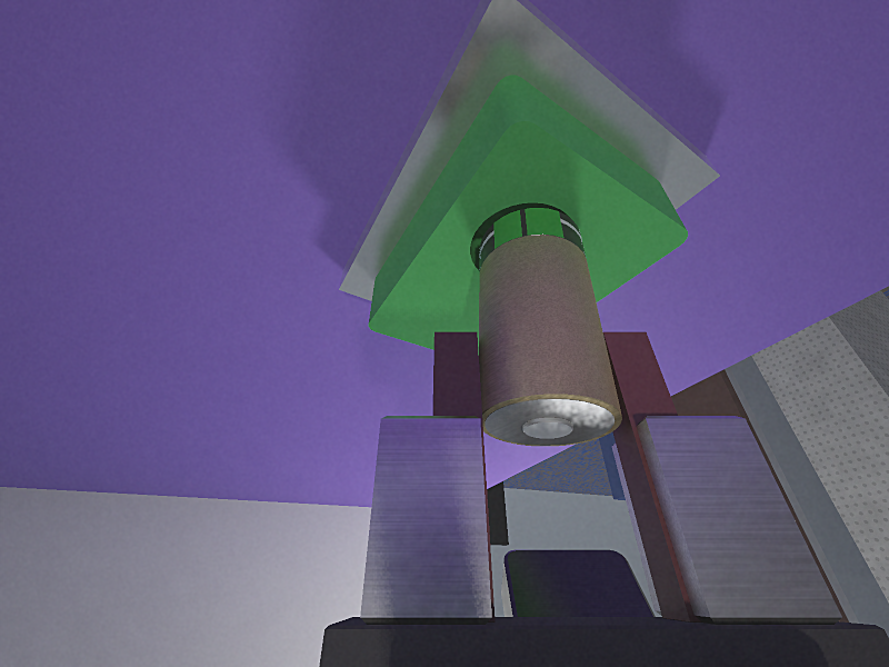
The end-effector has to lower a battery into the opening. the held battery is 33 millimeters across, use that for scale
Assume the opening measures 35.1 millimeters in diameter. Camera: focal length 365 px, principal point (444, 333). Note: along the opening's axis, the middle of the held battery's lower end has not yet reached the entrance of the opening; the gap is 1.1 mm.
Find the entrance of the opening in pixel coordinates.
(522, 247)
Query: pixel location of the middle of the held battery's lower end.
(529, 249)
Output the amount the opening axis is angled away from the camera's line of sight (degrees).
43.6°
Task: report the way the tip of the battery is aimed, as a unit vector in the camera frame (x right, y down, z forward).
[0.06, -0.82, 0.57]
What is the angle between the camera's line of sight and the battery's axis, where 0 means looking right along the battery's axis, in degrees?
42.9°
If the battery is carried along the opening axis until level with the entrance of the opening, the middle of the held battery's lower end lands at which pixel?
(528, 246)
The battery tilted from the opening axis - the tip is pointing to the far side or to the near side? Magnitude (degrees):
Far side, 1.2°
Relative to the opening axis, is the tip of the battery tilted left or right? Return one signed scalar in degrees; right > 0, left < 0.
3.3
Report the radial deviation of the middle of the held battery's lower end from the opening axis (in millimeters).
2 mm
